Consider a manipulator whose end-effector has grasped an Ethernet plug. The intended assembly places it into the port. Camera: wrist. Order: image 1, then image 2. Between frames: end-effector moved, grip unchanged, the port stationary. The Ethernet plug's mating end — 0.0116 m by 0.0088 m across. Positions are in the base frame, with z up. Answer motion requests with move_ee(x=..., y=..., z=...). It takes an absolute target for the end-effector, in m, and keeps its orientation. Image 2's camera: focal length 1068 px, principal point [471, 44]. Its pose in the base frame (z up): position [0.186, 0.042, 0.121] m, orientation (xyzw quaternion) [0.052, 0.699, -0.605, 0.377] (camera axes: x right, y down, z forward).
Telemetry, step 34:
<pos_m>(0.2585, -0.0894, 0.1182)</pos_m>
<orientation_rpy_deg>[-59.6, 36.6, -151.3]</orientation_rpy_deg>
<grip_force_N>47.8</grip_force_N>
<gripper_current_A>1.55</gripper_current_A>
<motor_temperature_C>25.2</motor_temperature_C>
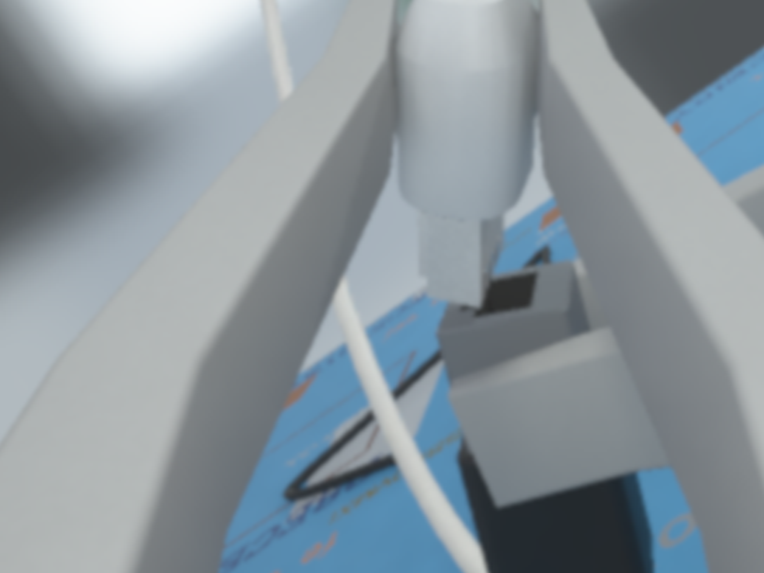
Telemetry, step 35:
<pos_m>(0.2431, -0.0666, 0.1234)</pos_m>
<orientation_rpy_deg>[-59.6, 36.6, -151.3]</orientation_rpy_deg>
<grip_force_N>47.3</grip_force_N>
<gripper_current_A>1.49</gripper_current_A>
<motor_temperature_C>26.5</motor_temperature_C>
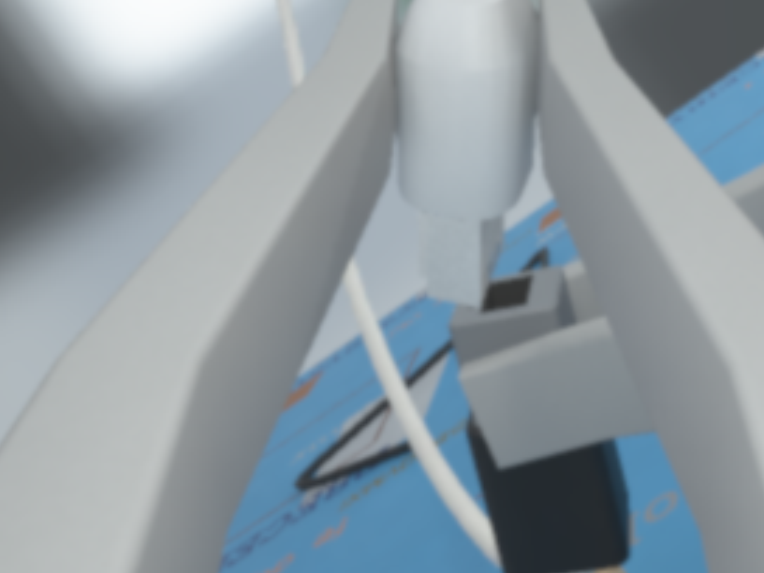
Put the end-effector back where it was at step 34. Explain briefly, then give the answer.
Now at (0.2431, -0.0666, 0.1234)
Move by (0.0154, -0.0228, -0.0052)
x: 0.2431 + 0.0154 = 0.2585
y: -0.0666 - 0.0228 = -0.0894
z: 0.1234 - 0.0052 = 0.1182
Final answer: move_ee(x=0.2585, y=-0.0894, z=0.1182)
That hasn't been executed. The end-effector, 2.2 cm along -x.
move_ee(x=0.2211, y=-0.0666, z=0.1234)
